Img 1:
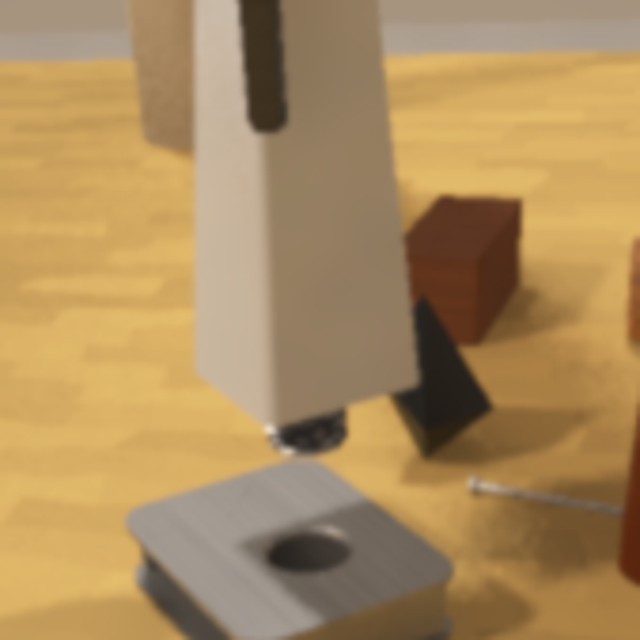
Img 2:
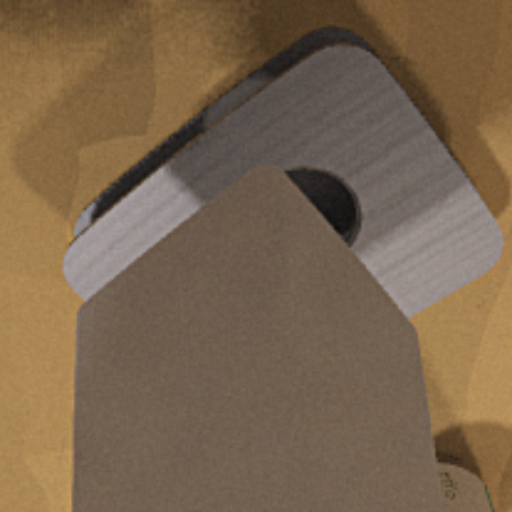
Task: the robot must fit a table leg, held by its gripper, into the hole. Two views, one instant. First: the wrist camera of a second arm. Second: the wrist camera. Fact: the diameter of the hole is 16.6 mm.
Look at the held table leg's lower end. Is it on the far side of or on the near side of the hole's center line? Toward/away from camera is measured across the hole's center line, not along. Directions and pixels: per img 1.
Far side
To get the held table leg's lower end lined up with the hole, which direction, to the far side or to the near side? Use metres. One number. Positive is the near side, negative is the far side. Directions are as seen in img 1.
+0.0090
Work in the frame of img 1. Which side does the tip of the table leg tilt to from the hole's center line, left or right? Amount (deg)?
0 degrees
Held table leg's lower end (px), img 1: (307, 439)
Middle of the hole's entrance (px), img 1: (308, 549)
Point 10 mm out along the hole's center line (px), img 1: (305, 502)
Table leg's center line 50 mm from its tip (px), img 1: (293, 164)
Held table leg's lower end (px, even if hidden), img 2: (246, 276)
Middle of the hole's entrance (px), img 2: (303, 218)
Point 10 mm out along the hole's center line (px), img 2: (308, 246)
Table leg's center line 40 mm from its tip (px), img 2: (258, 462)
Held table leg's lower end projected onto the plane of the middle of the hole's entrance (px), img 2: (244, 222)
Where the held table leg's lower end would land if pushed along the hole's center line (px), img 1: (312, 525)
